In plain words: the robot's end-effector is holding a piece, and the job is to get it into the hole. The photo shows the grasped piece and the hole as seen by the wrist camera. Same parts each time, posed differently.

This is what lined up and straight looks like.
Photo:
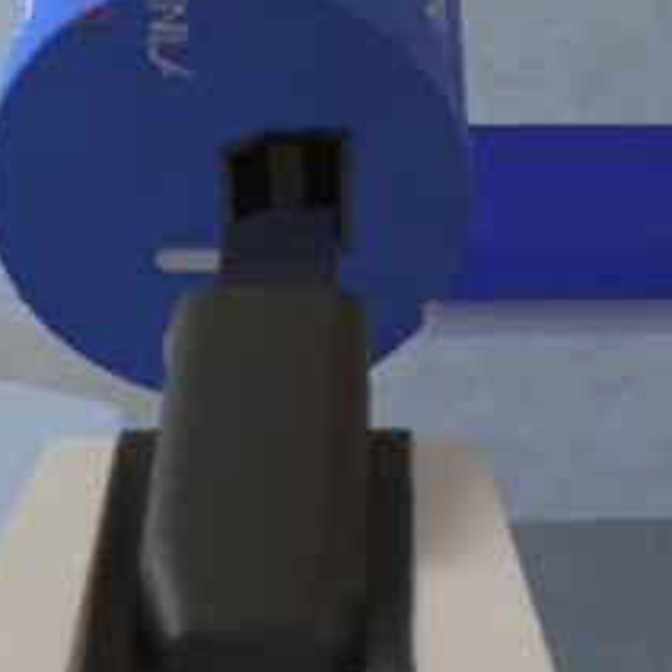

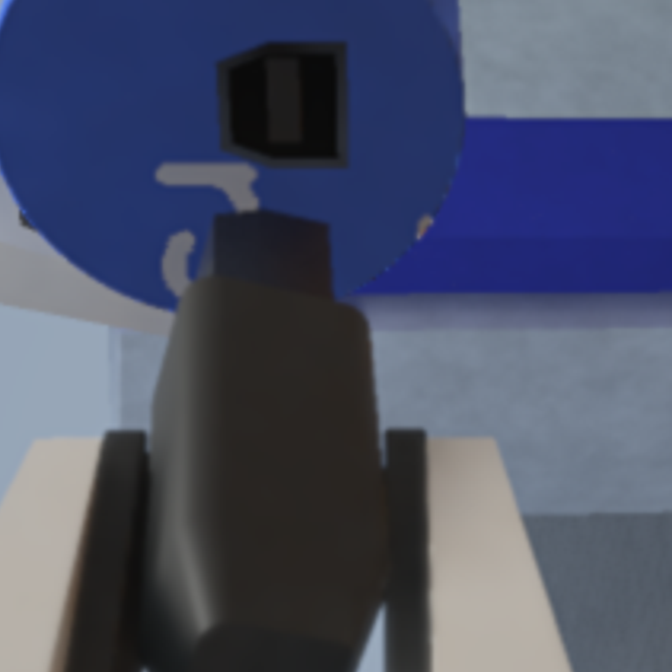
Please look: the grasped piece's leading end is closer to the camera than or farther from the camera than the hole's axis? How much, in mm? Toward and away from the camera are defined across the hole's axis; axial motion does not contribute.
Farther, 3.3 mm

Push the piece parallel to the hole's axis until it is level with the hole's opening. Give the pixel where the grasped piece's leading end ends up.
(268, 147)

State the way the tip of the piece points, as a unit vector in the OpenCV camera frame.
[-0.06, -0.61, 0.79]

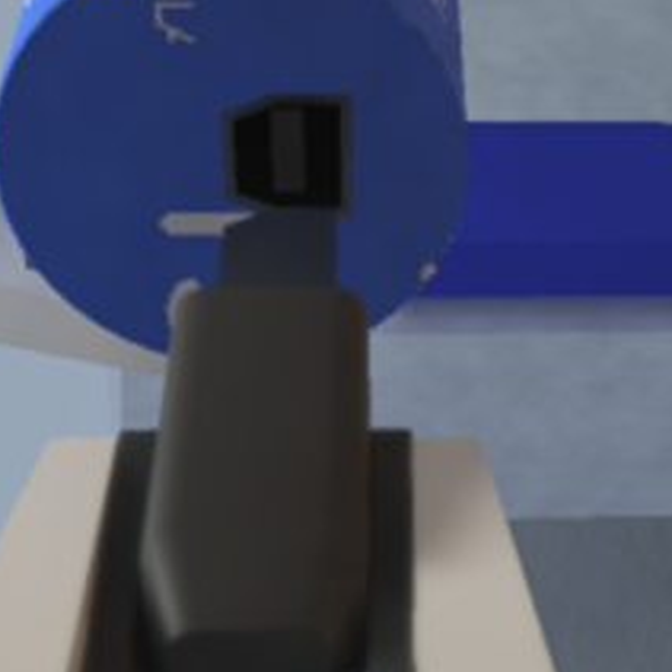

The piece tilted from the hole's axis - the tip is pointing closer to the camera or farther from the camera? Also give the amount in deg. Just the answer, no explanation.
0.0 degrees

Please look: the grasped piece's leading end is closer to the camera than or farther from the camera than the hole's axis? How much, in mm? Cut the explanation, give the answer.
Closer, 0.1 mm

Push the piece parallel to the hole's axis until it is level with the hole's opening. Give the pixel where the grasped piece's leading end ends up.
(288, 156)

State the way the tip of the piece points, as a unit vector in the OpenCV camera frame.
[0.00, -0.61, 0.79]

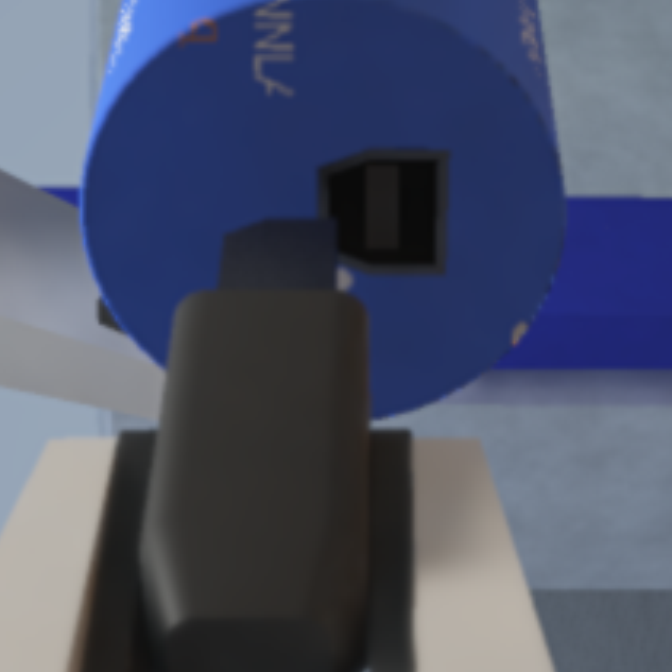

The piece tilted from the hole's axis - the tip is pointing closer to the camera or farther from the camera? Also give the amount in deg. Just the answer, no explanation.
0.0 degrees

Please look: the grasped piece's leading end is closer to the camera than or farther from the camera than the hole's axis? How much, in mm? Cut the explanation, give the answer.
Closer, 0.5 mm

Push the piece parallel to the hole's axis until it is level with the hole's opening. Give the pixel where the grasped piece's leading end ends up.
(286, 202)

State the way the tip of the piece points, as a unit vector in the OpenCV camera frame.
[0.00, -0.59, 0.81]

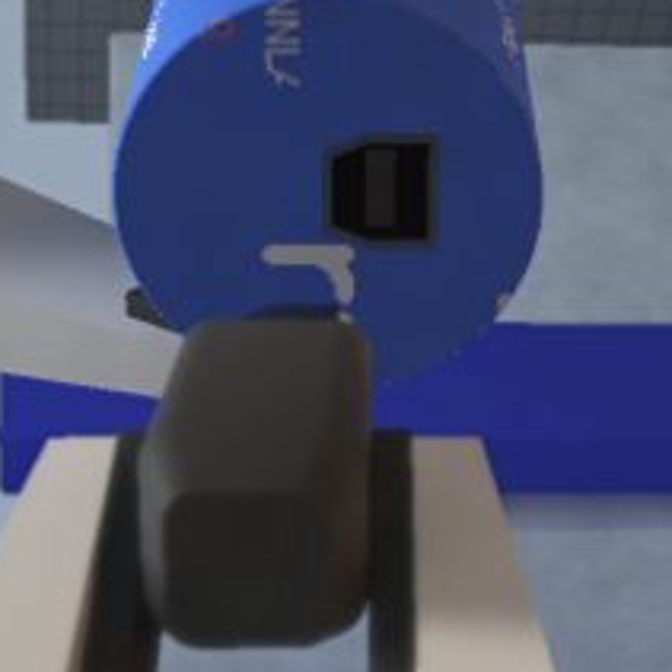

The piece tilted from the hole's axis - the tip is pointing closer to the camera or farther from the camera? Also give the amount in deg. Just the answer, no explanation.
Farther, 13.8 degrees

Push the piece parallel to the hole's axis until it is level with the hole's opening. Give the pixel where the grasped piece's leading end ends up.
(299, 191)

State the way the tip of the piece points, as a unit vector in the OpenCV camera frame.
[0.00, -0.32, 0.95]

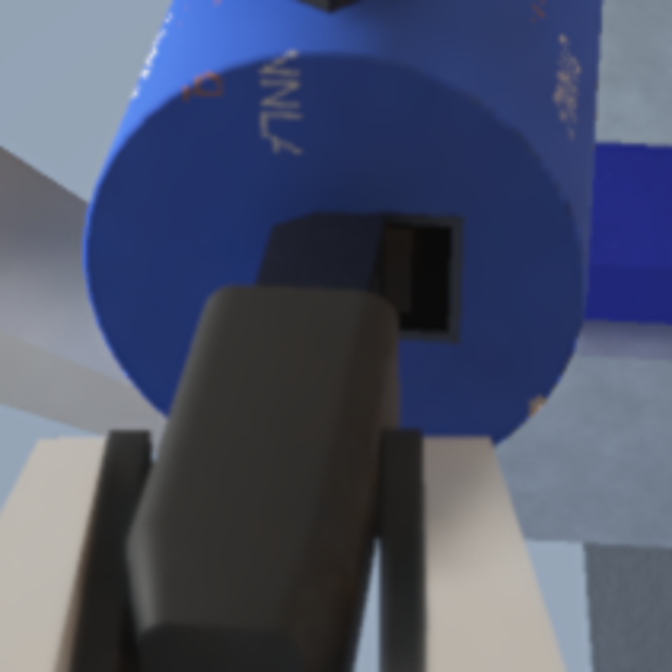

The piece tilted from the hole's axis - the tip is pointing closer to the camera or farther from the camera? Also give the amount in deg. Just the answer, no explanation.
0.0 degrees

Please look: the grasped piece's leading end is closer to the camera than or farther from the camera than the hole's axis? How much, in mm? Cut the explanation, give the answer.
Closer, 1.0 mm

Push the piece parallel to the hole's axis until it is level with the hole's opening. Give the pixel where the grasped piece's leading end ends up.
(332, 250)

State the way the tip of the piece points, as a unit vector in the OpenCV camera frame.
[0.11, -0.60, 0.79]

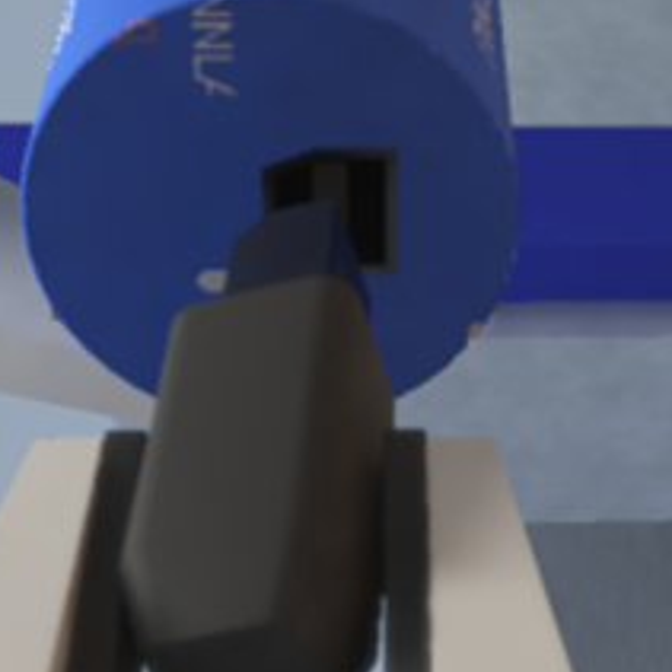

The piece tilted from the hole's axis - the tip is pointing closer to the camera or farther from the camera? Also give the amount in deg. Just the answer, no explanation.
Closer, 0.4 degrees

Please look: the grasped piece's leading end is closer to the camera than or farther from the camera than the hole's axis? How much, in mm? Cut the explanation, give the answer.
Farther, 0.2 mm

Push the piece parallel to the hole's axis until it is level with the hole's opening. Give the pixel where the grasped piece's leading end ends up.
(302, 213)

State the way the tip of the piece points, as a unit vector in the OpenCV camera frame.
[0.04, -0.61, 0.79]

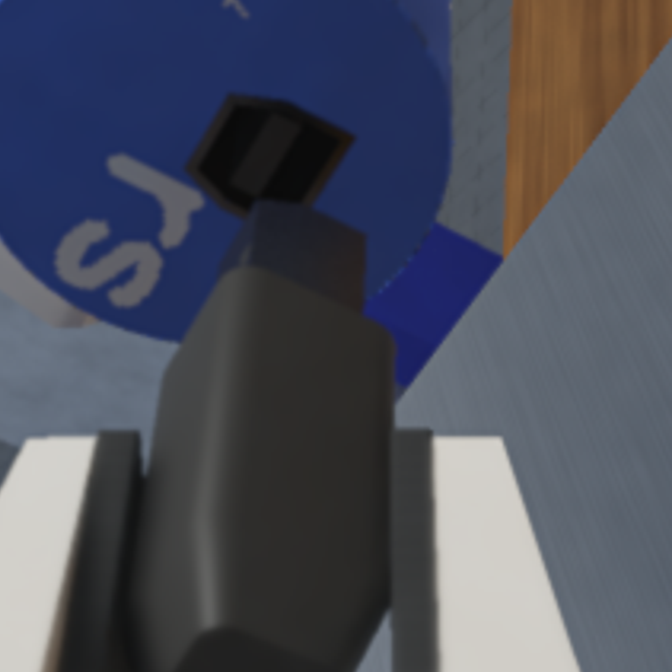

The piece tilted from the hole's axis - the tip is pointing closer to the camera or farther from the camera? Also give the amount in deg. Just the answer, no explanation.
Closer, 0.2 degrees

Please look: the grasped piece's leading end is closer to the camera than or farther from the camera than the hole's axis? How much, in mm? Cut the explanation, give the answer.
Farther, 0.6 mm

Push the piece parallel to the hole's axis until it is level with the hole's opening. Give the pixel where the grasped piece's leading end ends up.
(295, 172)

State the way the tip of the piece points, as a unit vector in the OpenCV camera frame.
[0.01, -0.63, 0.77]
